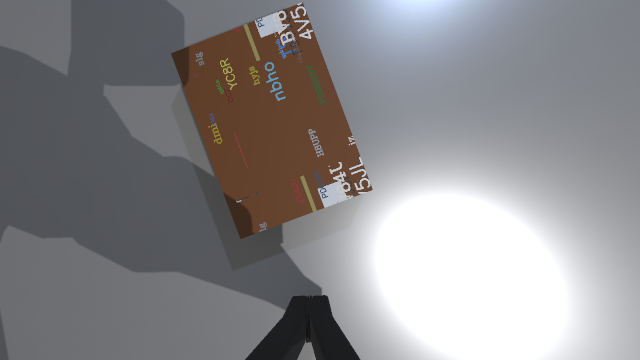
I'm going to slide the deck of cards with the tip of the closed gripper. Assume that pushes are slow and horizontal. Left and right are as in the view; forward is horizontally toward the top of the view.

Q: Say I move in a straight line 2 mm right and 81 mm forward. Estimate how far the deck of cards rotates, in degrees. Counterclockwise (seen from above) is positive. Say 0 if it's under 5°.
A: 10
